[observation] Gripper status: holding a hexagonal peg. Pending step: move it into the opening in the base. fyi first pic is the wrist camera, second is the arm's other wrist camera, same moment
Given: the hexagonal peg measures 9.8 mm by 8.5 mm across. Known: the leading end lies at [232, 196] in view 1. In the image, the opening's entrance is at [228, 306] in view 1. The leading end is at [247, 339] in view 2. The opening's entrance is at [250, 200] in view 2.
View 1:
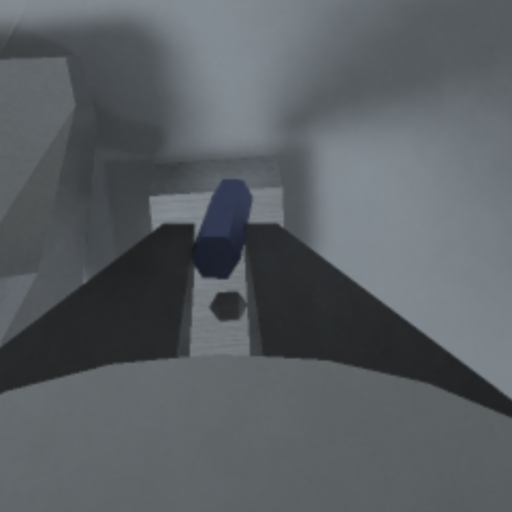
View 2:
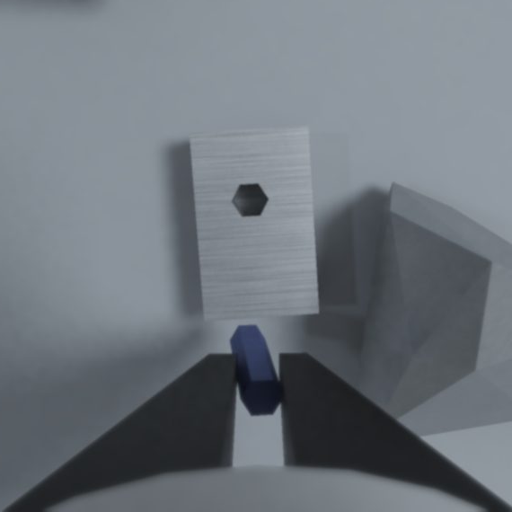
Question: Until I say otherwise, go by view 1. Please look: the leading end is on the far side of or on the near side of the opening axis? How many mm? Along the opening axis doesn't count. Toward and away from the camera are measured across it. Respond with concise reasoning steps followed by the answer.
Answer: Leading end at [232, 196], opening at [228, 306]
Gap along the axis ≈ 10.6 mm
Pushed straight in, it lands at [231, 177]
Its miss has a component of 128.6 px to the near side
Scale that way ≈ 3.38 px/mm
Offset = 128.6 / 3.38 = 38.0 mm
Answer: near side, 38.0 mm
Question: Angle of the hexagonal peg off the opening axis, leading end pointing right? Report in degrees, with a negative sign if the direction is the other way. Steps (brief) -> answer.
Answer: Leading end at [232, 196]
30 mm back along its center line: [218, 247]
If it were straight, that would be at [236, 265]
The difference has a component of 17.3 px left
At about 5.08 px/mm, that's 17.3 / 5.08 = 3.4 mm
Its tail end leans asin(3.4 / 30) = 7° that way, so its leading end points right
Answer: 7
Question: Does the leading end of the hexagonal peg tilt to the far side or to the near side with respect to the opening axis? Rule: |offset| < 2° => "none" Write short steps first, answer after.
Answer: Leading end at [232, 196]
30 mm back along its center line: [218, 247]
If it were straight, that would be at [236, 265]
The difference has a component of 17.8 px to the near side
At about 4.43 px/mm, that's 17.8 / 4.43 = 4.0 mm
Its tail end leans asin(4.0 / 30) = 8° that way, so its leading end points to the far side
Answer: far side
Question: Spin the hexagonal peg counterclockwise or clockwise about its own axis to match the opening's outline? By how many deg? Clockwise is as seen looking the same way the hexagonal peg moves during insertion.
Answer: counterclockwise, 4°
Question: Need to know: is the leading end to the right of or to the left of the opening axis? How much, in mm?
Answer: right, 2.1 mm
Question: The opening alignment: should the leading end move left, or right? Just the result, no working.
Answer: left
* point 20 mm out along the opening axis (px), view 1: [230, 355]
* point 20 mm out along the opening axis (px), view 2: [248, 202]
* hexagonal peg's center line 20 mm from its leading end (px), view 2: [255, 369]
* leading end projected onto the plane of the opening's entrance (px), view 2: [248, 330]
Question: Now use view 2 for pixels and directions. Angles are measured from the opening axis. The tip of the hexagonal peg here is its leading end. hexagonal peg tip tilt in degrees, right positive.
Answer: -7
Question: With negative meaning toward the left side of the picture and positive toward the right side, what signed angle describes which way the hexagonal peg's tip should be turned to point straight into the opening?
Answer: +7°
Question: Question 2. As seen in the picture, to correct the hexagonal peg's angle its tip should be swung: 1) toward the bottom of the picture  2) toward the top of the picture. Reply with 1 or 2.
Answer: 1
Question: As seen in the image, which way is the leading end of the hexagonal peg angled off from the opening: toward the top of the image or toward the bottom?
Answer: top
